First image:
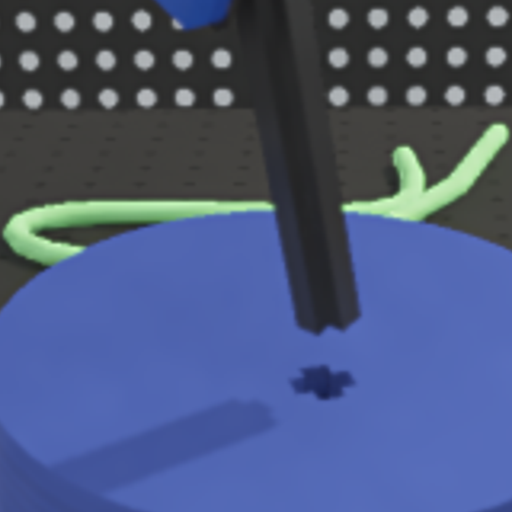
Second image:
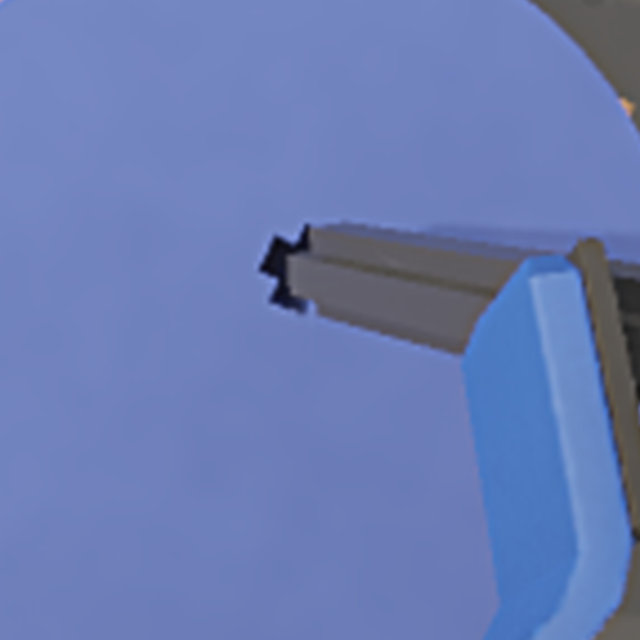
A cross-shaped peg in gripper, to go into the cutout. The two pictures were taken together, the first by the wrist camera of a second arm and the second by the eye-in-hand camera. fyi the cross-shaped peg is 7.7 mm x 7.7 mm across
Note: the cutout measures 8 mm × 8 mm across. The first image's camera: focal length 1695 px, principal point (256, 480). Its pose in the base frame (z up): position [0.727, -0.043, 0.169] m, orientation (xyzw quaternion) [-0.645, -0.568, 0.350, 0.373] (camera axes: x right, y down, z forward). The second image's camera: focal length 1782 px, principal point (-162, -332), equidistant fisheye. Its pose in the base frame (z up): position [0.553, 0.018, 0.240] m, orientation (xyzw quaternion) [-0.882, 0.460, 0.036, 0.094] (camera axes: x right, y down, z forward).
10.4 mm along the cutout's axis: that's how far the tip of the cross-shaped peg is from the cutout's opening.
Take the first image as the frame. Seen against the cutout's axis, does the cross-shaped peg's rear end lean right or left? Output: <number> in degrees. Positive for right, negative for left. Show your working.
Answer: Tip at (328, 314)
30 mm back along its center line: (289, 99)
If it were straight, that would be at (335, 77)
The difference has a component of 45.2 px left
At about 9.07 px/mm, that's 45.2 / 9.07 = 5.0 mm
Its rear end leans asin(5.0 / 30) = 10° that way, so its tip points right
Answer: -10

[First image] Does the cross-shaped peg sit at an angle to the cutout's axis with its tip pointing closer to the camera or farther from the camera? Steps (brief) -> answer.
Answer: If it were straight, the cross-shaped peg would be seen about 61° from end-on
It's seen about 52° from end-on
Its rear end leans 61 - 52 = 9° closer to the camera, so its tip points farther from the camera
Answer: Farther

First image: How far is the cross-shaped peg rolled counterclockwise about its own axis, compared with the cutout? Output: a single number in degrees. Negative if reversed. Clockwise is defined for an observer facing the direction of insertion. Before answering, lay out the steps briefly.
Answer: Across its tip, its midline runs from (307, 331) to (348, 296)
Matched to the cutout, that would run from (298, 324) to (357, 304)
So it's rolled about 30° counterclockwise
Answer: 30

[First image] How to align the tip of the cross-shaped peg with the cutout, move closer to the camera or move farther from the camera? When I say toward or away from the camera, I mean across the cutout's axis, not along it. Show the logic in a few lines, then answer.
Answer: Tip at (328, 314), cutout at (322, 382)
Gap along the axis ≈ 10.4 mm
Pushed straight in, it lands at (325, 387)
Its miss has a component of 5.0 px closer to the camera
Scale that way ≈ 4.16 px/mm
Offset = 5.0 / 4.16 = 1.2 mm
Answer: Farther
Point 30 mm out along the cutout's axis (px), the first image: (329, 159)
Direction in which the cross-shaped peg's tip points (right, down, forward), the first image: [0.17, 0.71, 0.68]
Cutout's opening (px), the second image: (305, 269)
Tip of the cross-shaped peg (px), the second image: (330, 268)
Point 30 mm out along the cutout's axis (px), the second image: (366, 309)
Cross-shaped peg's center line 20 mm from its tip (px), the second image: (434, 291)
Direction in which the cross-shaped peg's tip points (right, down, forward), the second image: [-0.13, 0.23, 0.96]
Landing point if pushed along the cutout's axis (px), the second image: (311, 257)

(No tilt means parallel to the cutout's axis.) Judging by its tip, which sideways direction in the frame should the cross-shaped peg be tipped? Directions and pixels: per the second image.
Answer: Right

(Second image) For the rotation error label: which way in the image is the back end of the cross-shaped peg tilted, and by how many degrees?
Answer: Right, 13°
